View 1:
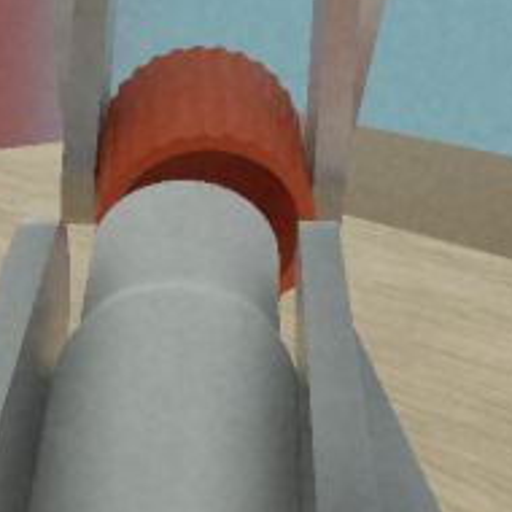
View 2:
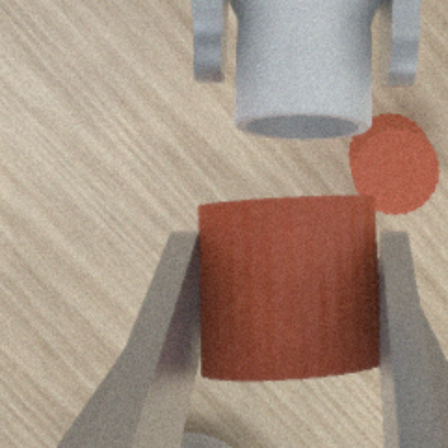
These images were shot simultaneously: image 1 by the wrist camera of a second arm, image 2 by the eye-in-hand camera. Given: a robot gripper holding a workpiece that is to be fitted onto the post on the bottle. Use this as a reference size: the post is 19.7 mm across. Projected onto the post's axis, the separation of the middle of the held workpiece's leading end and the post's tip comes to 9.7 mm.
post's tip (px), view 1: (185, 255)
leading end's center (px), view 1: (206, 232)
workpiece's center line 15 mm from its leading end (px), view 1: (203, 165)
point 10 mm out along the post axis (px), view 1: (189, 197)
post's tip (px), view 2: (302, 127)
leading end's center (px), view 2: (286, 201)
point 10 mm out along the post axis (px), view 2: (301, 198)
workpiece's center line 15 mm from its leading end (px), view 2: (290, 310)
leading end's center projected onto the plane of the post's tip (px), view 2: (288, 133)
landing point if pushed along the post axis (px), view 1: (203, 290)

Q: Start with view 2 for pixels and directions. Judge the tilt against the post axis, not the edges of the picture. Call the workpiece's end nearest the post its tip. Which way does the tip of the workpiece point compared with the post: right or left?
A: Left

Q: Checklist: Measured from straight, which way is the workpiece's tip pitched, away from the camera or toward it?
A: The tip is pitched 5° toward the camera.

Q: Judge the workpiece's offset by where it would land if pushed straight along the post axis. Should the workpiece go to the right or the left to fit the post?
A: It should go to the right.

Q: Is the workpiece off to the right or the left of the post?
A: It's off to the left.

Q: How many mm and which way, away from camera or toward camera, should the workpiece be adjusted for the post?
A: 4.6 mm toward the camera.

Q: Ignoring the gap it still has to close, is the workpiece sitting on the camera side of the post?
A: No

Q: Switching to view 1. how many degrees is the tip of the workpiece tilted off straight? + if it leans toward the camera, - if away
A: +6°
